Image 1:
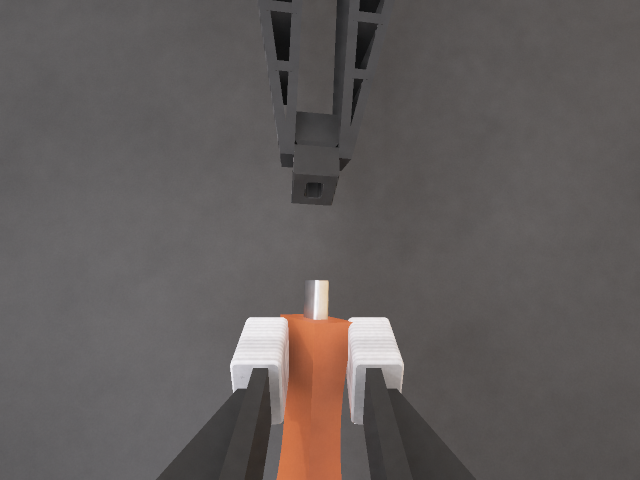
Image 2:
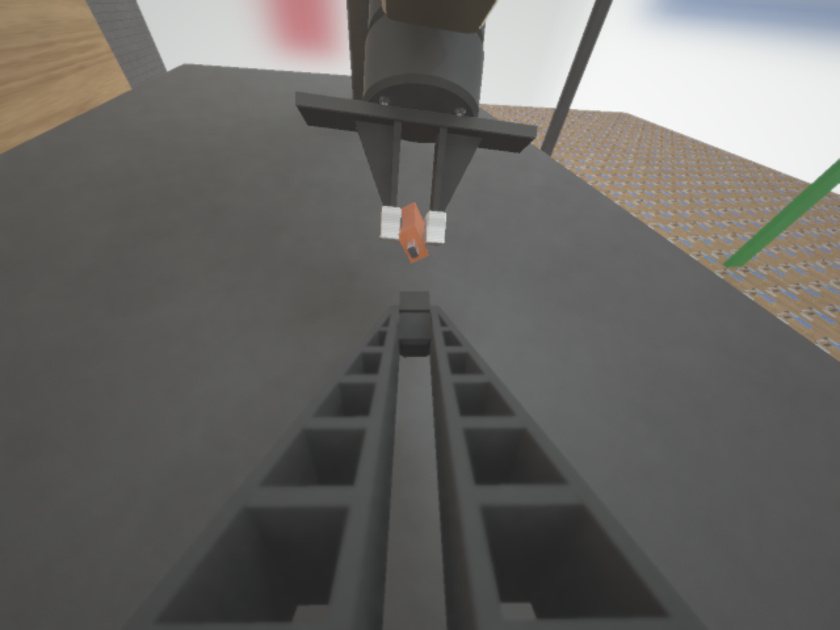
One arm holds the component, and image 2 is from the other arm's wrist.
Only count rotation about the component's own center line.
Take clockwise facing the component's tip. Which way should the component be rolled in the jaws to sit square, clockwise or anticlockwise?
clockwise
